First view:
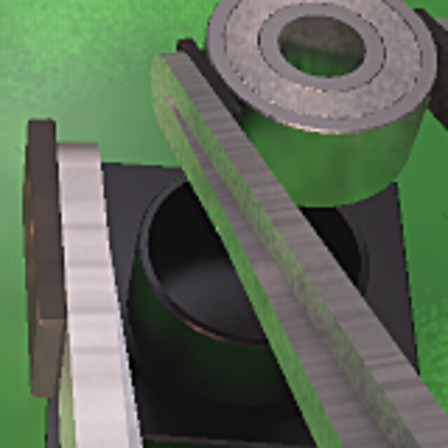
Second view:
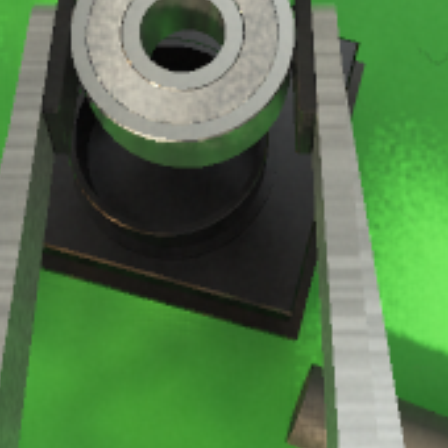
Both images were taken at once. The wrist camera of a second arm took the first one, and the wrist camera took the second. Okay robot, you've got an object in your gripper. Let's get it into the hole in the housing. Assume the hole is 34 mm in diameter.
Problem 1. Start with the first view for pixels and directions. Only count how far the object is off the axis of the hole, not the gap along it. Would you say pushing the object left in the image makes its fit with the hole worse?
No
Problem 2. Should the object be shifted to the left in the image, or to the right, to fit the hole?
It should be shifted to the left.
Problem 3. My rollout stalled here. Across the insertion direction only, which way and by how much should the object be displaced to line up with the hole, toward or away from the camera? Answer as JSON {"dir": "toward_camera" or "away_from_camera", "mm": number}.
{"dir": "toward_camera", "mm": 6.9}
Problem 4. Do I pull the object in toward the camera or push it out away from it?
Pull it in toward the camera, 6.9 mm.
